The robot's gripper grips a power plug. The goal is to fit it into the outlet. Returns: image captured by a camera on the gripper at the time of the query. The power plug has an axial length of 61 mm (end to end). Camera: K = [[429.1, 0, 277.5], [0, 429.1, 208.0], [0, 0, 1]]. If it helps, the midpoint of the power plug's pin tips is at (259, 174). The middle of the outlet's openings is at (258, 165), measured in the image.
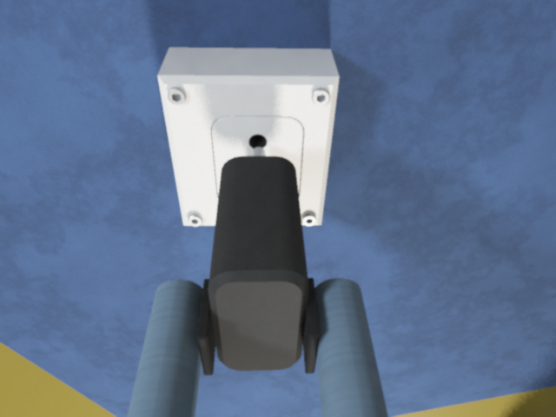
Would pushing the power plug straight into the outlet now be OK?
Yes. It's lined up and straight, so guide it straight in.
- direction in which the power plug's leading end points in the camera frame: [-0.03, -0.66, 0.75]
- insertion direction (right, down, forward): [-0.03, -0.66, 0.75]
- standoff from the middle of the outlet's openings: 0.0054 m
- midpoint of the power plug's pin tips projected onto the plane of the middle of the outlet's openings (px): (259, 165)
